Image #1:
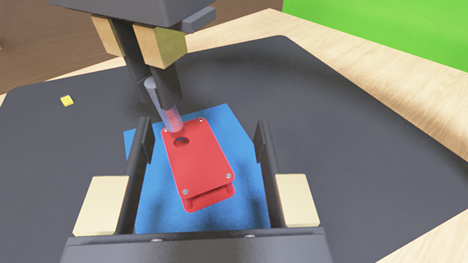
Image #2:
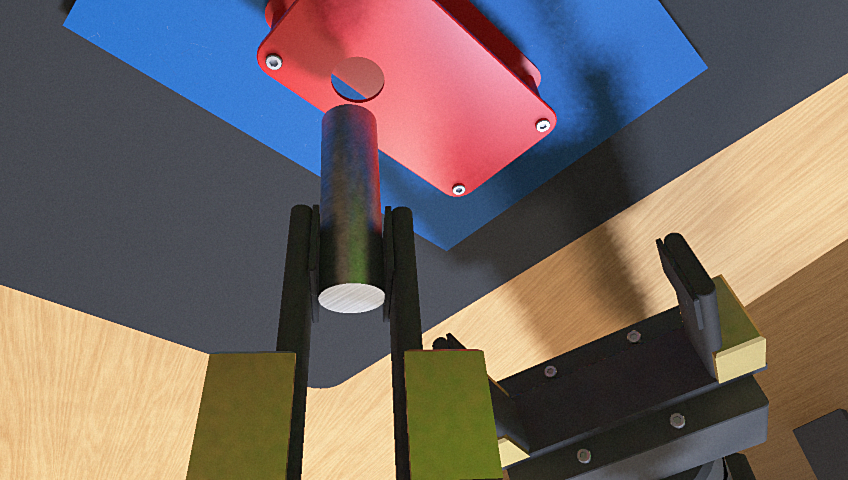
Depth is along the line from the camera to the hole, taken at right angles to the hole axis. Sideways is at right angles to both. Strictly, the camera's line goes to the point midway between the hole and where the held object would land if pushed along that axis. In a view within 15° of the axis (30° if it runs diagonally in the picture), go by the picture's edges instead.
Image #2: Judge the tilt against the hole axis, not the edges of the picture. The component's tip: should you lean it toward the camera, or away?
away
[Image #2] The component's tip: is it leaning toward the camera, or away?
toward
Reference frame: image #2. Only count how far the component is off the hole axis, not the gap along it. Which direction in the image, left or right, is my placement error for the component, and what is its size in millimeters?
Left, 3 mm
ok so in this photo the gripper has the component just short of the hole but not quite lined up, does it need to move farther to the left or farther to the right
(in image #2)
farther to the right
